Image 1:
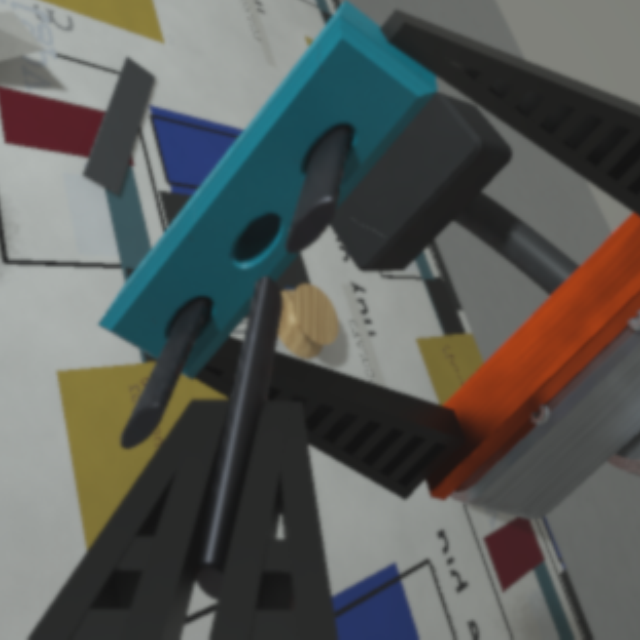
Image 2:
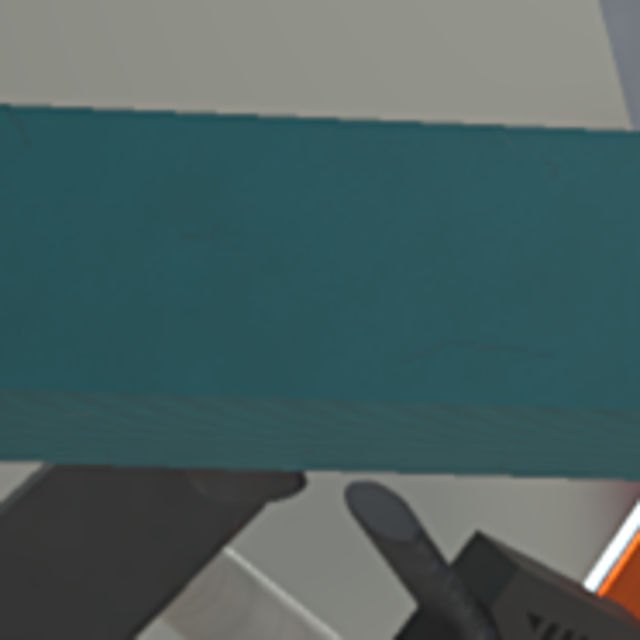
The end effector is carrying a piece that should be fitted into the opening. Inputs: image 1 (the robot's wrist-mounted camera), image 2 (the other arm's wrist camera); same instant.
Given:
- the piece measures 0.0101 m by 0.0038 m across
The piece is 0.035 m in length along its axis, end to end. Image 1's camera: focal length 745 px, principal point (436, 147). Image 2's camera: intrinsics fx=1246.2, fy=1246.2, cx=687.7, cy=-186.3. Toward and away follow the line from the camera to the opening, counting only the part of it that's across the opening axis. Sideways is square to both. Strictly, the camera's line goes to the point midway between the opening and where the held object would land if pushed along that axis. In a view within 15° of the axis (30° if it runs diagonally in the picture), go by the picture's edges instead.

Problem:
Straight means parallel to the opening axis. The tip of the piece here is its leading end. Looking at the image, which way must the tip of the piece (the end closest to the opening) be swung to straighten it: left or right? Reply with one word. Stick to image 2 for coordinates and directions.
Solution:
right
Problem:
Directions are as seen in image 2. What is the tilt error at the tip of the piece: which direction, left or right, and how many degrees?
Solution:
Left, 11.4°
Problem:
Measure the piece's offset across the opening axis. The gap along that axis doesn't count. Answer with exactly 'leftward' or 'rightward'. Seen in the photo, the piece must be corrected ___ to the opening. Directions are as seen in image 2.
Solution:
rightward
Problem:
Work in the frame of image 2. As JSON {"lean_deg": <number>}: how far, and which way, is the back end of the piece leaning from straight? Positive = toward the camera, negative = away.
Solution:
{"lean_deg": 18.3}
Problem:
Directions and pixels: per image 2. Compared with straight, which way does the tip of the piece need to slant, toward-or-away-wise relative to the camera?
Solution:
Toward the camera
